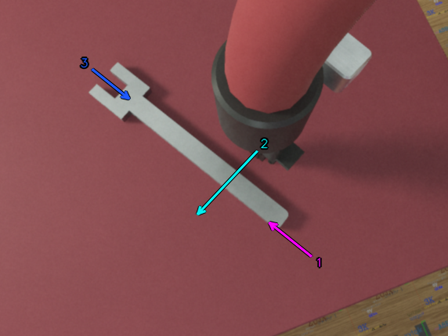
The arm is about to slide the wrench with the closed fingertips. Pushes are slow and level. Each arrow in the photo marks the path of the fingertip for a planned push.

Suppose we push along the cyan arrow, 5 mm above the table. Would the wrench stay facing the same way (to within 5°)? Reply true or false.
false
